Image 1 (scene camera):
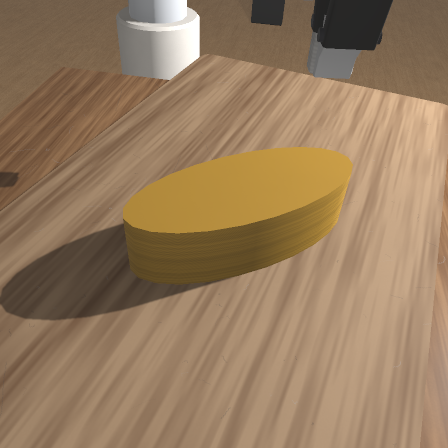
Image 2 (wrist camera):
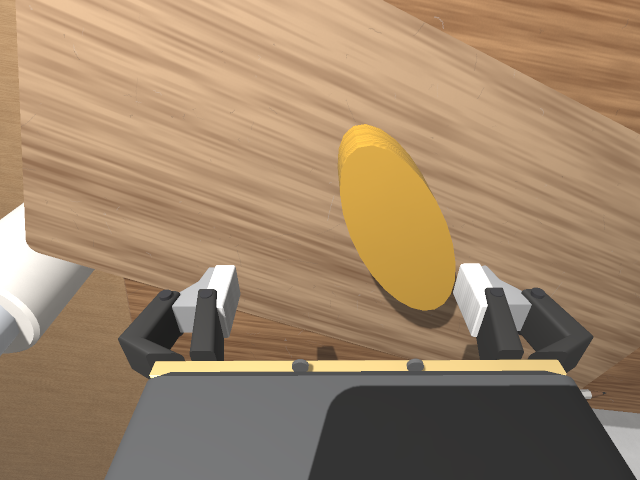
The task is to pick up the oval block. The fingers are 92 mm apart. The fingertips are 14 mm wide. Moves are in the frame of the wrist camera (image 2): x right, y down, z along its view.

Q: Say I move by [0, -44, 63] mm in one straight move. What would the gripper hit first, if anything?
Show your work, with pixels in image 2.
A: Path of the gripper's tip: [346, 279] to [339, 194]
Height above the table: 103 mm to 27 mm
After 67 mm, a finger hits the oval block at [425, 188].
Answer: The oval block

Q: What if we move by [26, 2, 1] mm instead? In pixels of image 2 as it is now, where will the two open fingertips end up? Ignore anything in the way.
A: [300, 283] and [516, 282]
